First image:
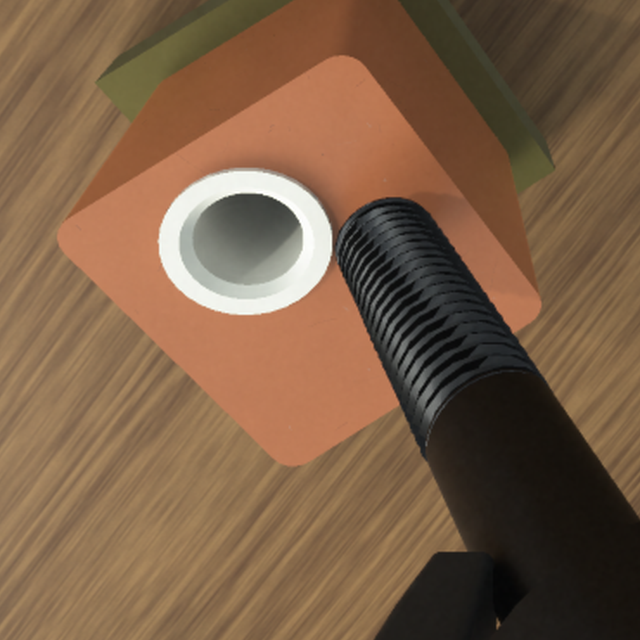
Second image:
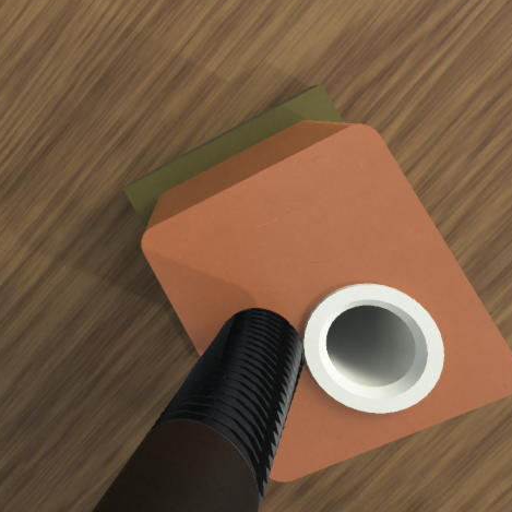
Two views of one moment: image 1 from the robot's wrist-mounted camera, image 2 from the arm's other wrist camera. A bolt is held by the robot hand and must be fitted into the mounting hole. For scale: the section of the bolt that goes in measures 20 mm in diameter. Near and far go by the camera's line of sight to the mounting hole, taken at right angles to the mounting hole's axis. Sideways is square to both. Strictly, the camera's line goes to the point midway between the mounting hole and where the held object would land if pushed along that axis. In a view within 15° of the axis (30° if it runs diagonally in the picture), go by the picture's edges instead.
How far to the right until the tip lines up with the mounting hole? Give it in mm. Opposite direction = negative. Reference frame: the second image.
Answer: 23.1
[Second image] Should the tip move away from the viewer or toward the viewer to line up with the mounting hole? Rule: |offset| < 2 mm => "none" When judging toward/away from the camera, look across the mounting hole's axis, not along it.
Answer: Away
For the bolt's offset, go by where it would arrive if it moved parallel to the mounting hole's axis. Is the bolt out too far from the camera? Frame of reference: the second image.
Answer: No
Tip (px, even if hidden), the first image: (386, 241)
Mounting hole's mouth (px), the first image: (247, 244)
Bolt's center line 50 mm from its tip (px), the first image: (466, 384)
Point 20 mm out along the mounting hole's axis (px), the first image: (229, 301)
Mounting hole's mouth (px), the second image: (372, 349)
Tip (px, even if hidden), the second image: (262, 346)
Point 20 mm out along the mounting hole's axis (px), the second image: (398, 384)
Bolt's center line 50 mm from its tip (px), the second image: (213, 444)
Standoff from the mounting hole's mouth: 4.7 mm
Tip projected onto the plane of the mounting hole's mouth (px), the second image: (260, 339)
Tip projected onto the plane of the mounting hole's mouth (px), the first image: (386, 230)
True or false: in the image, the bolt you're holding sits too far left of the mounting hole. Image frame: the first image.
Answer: False
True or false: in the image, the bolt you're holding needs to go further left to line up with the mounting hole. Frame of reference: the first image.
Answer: True
